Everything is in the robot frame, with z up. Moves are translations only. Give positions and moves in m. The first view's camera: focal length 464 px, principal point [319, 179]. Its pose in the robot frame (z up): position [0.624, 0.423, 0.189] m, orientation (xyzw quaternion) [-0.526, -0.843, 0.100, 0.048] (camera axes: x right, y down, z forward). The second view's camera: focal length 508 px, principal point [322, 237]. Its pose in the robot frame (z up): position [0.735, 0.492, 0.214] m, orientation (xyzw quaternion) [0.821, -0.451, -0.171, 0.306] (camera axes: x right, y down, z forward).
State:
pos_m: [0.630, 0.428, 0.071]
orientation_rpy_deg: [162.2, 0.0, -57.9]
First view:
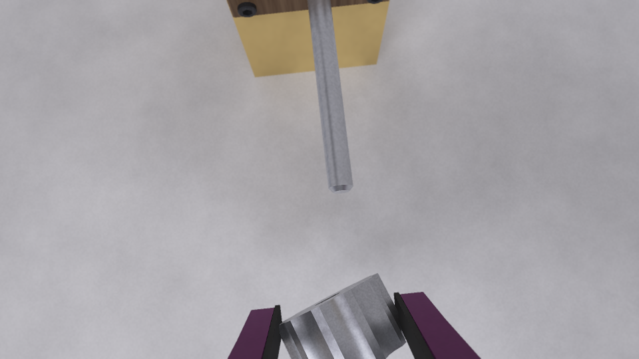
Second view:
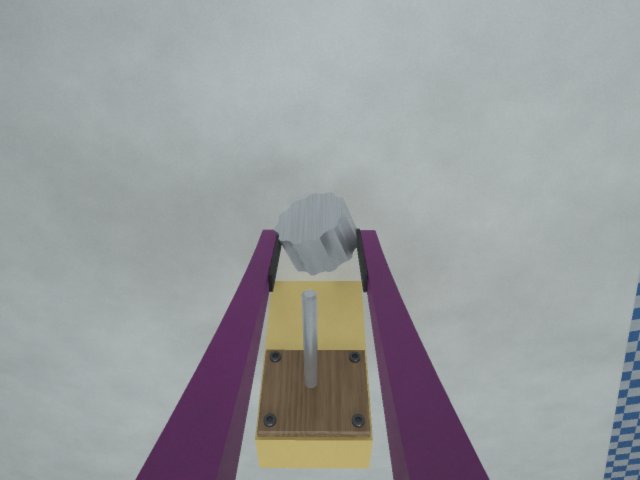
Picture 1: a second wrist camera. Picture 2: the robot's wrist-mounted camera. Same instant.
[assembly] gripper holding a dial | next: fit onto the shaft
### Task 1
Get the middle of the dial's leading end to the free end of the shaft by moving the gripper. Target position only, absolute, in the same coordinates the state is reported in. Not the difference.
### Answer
[0.605, 0.420, 0.070]
